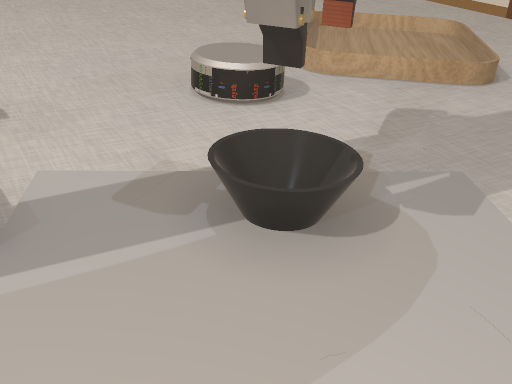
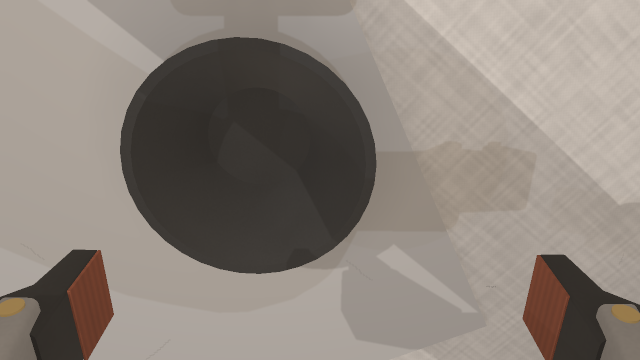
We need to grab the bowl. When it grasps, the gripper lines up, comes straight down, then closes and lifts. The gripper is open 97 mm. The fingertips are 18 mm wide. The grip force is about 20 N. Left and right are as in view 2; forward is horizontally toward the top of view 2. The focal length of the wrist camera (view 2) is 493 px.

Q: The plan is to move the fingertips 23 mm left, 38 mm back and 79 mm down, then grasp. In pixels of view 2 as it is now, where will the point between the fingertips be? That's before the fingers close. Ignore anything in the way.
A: (262, 243)

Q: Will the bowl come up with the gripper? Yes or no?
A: No

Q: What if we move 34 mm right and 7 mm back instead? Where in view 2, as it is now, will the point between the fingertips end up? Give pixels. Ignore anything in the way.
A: (462, 308)

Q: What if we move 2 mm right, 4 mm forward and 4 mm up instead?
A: (328, 281)

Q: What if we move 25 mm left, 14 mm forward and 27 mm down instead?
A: (226, 182)

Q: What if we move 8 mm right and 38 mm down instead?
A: (347, 208)

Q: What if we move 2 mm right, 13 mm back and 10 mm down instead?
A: (324, 303)

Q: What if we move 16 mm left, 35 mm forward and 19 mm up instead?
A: (223, 180)
